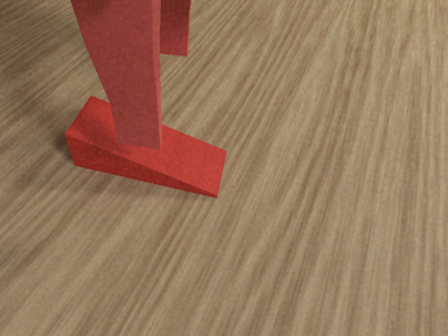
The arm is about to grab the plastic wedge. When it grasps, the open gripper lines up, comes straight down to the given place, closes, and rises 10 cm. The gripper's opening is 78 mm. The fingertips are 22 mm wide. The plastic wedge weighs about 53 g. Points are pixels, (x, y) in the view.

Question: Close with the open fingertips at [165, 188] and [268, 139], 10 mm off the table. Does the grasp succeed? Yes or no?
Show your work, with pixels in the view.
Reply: Way in: clear.
The fingers overlap it by 3 mm from their tips.
They only catch its edge, so the first finger pushes it aside.
Answer: No
